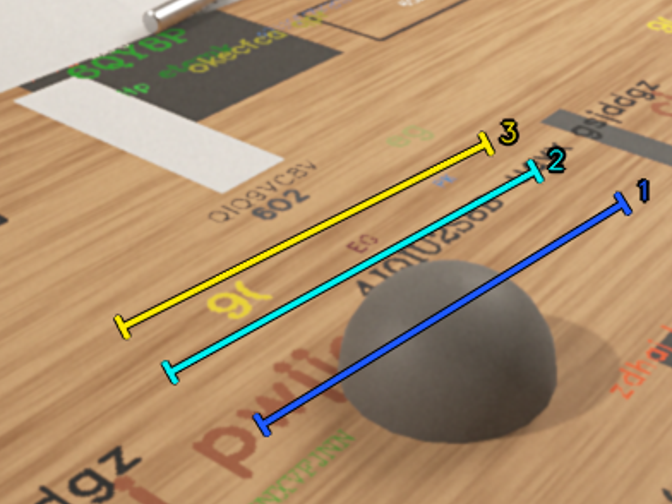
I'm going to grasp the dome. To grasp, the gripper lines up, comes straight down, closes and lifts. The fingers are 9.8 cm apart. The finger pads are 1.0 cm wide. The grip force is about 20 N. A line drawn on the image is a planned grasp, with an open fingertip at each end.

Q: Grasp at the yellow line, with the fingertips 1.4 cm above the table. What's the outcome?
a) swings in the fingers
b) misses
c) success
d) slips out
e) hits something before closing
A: b
